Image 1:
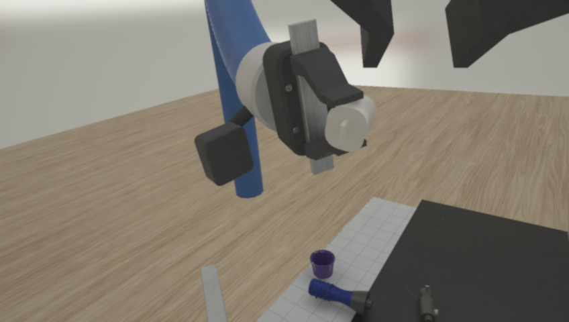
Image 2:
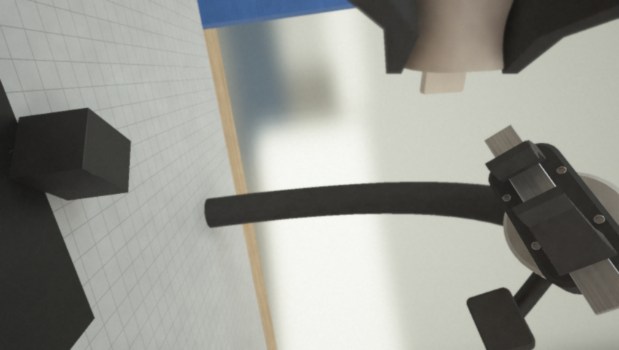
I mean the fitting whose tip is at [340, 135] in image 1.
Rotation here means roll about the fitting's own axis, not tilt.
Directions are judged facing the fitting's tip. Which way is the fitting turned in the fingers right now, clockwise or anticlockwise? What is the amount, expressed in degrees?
clockwise, 16°
